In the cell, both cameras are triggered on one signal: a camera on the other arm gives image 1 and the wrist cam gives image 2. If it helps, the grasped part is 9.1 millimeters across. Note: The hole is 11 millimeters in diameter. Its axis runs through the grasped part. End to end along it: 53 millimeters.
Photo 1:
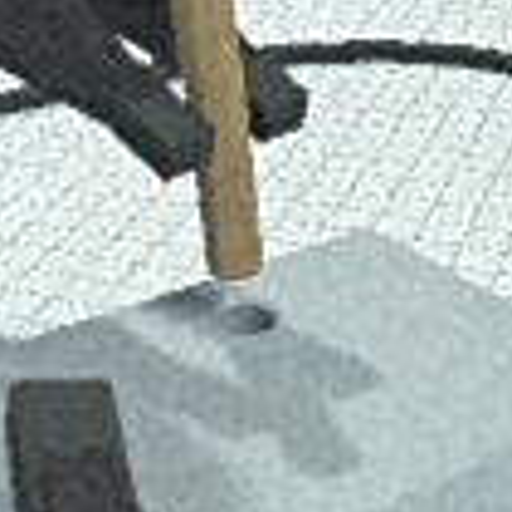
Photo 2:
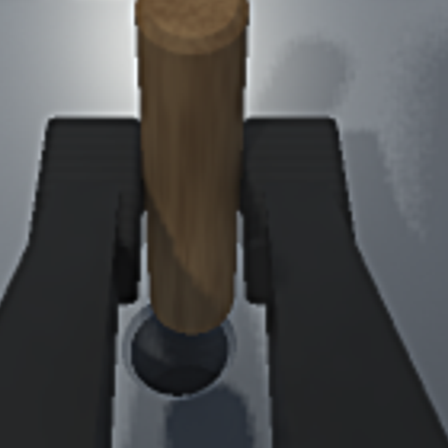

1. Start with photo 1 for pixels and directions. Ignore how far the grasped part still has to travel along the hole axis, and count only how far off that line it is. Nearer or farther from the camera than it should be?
nearer

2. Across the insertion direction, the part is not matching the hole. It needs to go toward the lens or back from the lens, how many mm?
Back from the lens, 1.9 mm.

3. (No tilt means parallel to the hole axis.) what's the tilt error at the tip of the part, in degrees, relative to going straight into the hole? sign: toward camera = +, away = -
+2°

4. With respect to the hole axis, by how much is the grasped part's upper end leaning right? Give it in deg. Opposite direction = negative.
-6

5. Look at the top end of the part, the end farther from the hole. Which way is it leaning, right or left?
Left
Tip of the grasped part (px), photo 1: (236, 271)
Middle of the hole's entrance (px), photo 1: (242, 315)
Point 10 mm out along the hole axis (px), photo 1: (242, 258)
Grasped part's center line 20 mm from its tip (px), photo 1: (221, 149)
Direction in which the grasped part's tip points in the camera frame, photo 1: [0.19, 0.93, 0.32]
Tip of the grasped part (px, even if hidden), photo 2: (191, 297)
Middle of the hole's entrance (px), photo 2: (178, 346)
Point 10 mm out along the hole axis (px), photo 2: (172, 298)
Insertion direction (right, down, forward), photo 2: [0.06, 0.70, 0.71]
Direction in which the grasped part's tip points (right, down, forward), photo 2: [0.00, 0.64, 0.77]
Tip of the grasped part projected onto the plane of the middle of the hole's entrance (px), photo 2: (197, 338)
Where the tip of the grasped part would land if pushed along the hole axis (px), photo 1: (236, 321)
